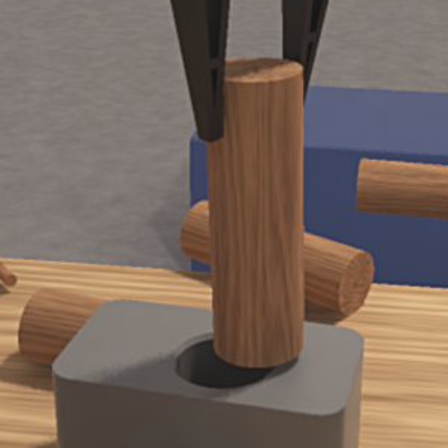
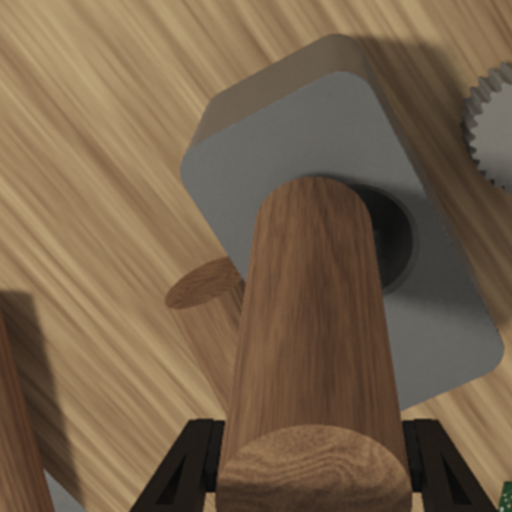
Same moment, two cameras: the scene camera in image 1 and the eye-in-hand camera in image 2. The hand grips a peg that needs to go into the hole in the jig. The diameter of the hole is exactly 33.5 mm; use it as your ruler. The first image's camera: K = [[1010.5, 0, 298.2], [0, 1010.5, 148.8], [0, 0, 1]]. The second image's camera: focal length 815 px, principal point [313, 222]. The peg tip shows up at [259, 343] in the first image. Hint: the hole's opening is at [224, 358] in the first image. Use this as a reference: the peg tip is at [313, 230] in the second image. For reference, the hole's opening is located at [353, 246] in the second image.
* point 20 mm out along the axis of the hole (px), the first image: [224, 307]
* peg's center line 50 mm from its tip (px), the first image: [256, 211]
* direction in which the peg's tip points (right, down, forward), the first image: [0.01, 0.95, 0.32]
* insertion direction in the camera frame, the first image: [-0.02, 0.94, 0.35]
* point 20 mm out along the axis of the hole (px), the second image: [357, 279]
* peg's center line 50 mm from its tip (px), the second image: [313, 333]
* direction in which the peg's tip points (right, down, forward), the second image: [0.00, -0.43, 0.90]
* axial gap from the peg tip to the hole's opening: 3.5 mm
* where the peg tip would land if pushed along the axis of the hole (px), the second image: [313, 225]
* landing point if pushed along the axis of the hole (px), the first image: [258, 352]
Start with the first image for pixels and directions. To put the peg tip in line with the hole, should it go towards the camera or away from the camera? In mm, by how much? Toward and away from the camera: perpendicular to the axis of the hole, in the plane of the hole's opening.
towards, 3.9 mm
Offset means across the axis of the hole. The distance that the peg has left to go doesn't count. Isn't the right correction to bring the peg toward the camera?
Yes
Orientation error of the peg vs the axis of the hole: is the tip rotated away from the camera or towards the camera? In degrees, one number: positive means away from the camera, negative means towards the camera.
-1.5
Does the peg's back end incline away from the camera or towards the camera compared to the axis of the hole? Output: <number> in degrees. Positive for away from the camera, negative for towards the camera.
1.5
